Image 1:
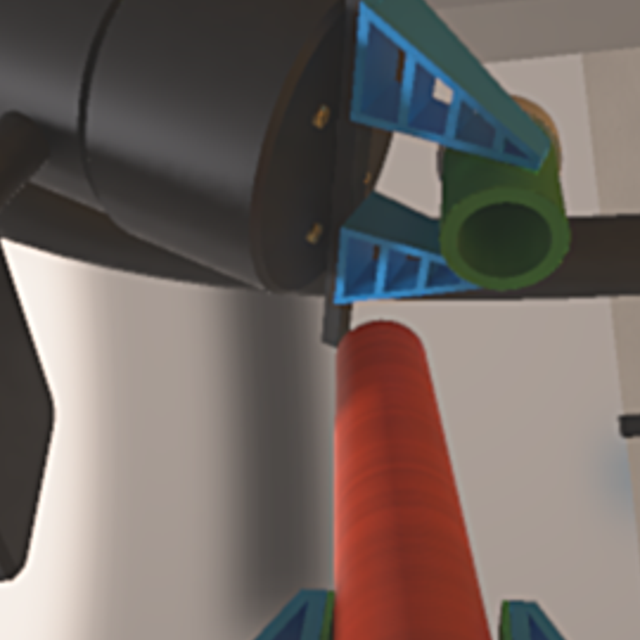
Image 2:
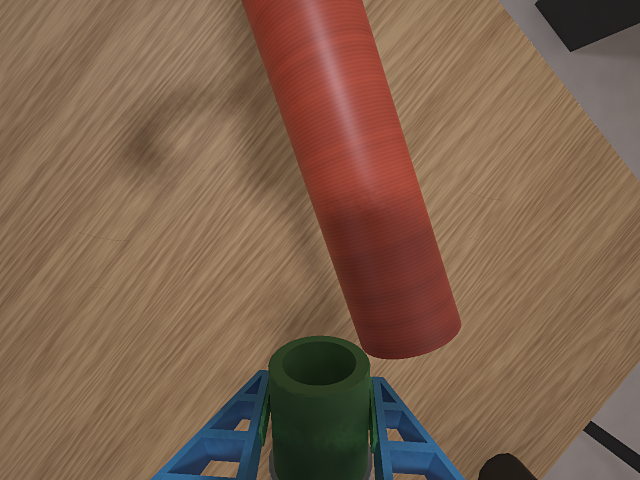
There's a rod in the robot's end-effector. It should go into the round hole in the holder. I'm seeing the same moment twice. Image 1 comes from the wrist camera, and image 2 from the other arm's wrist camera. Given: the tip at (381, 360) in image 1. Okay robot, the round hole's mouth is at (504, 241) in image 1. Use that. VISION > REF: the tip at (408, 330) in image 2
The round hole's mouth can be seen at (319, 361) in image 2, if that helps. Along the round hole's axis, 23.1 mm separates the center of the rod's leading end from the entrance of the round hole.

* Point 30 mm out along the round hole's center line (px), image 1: (510, 333)
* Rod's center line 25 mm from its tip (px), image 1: (388, 423)
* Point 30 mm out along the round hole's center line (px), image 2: (317, 262)
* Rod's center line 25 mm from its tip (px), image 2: (369, 212)
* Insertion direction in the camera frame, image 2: [0.01, 0.97, 0.23]
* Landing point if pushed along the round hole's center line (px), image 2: (403, 428)
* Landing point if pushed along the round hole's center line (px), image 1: (388, 291)
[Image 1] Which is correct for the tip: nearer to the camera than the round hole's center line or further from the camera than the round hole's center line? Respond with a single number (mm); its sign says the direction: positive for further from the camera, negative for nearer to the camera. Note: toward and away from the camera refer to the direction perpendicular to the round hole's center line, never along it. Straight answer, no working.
16
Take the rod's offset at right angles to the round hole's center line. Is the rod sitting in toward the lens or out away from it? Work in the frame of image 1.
out
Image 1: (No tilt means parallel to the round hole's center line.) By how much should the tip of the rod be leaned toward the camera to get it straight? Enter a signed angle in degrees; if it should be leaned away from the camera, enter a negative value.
18°
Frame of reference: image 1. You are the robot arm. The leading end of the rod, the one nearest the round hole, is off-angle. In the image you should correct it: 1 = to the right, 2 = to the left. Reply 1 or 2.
1
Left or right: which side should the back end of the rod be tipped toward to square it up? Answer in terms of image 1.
Left
